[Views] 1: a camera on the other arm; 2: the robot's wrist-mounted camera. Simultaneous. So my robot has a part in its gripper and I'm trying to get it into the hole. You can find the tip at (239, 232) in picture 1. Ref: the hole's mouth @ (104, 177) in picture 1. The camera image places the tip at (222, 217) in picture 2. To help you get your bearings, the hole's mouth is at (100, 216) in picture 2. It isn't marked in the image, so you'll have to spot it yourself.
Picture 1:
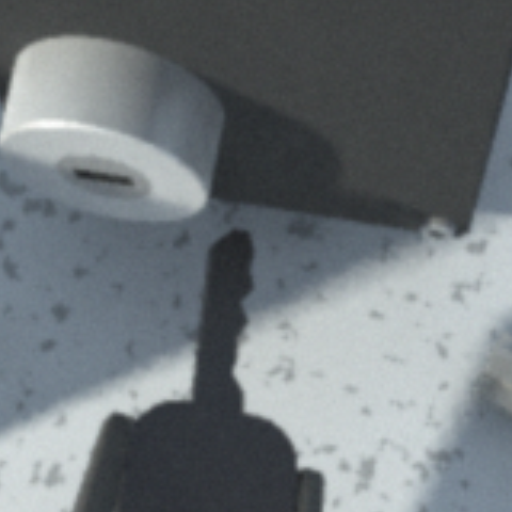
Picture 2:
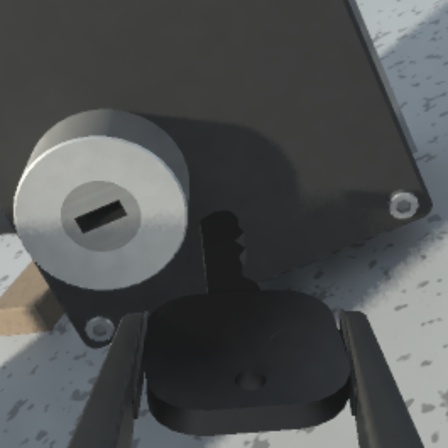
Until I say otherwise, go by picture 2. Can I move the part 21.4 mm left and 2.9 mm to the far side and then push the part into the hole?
No. Swing the part's rear end 3.4° left, pivoting on its tip. Turn it 23.7° counterclockwise, as seen from its rear end. Then make that move, and slide it straight in.
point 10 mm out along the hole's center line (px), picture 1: (90, 241)
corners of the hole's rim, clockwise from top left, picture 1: (72, 167), (131, 177), (135, 187), (76, 177)
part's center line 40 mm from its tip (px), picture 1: (208, 489)
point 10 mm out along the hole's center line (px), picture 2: (94, 245)
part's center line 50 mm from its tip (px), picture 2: (251, 397)
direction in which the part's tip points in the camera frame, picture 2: [-0.11, -0.34, 0.94]
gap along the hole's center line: 1.6 mm
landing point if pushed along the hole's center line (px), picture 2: (222, 213)
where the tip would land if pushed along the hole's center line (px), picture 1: (241, 222)
